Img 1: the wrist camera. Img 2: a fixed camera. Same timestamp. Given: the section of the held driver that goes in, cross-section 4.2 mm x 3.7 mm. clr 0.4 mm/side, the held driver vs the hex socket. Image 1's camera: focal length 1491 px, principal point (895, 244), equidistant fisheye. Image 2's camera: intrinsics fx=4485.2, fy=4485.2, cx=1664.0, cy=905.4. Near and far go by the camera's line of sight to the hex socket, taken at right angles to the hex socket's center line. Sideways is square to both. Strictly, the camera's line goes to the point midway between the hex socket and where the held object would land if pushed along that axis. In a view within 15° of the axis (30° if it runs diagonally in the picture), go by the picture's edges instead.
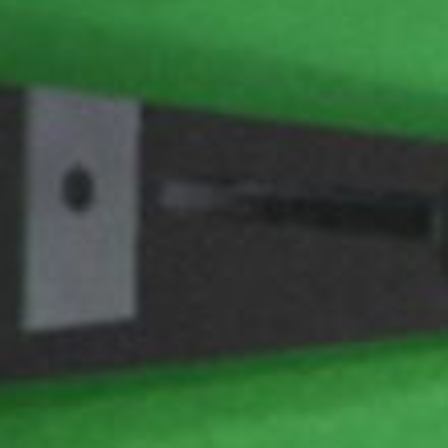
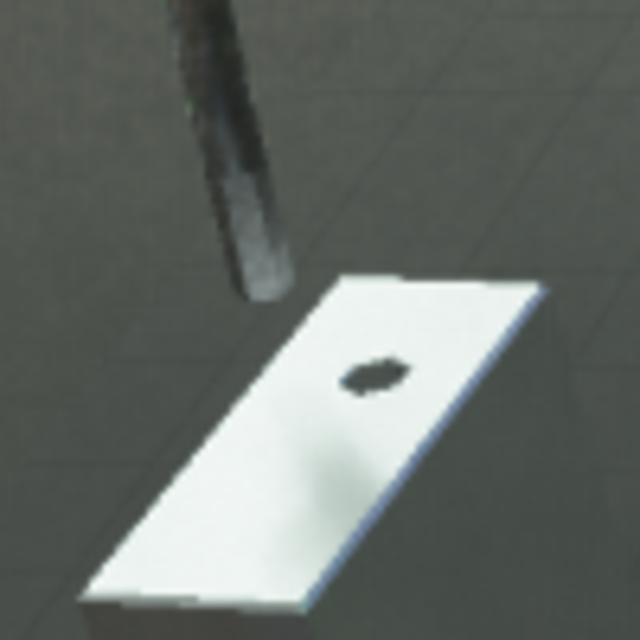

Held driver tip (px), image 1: (172, 192)
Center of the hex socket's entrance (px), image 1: (80, 188)
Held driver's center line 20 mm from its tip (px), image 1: (328, 208)
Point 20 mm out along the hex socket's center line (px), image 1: (236, 194)
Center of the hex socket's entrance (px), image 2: (375, 375)
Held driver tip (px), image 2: (265, 289)
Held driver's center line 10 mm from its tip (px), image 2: (235, 161)
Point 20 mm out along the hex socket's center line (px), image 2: (298, 125)
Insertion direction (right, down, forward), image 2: [0.08, 0.78, 0.62]
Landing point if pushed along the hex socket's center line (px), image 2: (290, 369)
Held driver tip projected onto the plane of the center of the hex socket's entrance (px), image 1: (124, 190)
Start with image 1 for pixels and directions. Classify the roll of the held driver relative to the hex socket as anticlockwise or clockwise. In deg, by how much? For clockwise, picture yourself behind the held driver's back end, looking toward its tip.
Hard to tell from this view: probably between 21° clockwise and 7° anticlockwise. I'd look again from closer, or from another side.
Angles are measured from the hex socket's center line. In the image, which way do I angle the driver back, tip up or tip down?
Tip down
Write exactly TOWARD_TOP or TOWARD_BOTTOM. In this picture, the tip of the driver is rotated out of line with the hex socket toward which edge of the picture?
TOWARD_TOP
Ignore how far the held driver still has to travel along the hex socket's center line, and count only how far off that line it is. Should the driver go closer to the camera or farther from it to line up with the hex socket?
Closer
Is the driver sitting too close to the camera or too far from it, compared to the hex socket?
Too far
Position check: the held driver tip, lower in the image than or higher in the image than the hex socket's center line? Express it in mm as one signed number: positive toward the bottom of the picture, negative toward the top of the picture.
0.0
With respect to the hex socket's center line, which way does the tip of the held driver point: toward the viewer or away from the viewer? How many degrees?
3° away
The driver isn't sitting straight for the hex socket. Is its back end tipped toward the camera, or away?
Toward
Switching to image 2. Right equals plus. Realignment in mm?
5.4 mm
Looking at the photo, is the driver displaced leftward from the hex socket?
Yes
